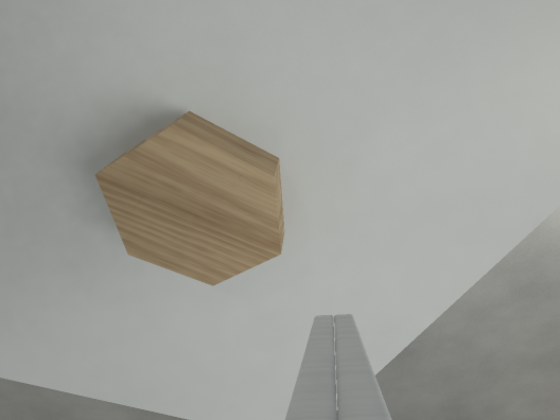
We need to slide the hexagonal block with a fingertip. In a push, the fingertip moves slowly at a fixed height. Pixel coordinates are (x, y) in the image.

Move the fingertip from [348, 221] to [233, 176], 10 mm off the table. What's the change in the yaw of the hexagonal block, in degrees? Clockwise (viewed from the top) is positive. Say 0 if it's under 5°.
-18

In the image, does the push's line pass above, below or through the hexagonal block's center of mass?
Above it

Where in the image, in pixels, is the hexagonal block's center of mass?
[202, 207]

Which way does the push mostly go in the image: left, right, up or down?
left
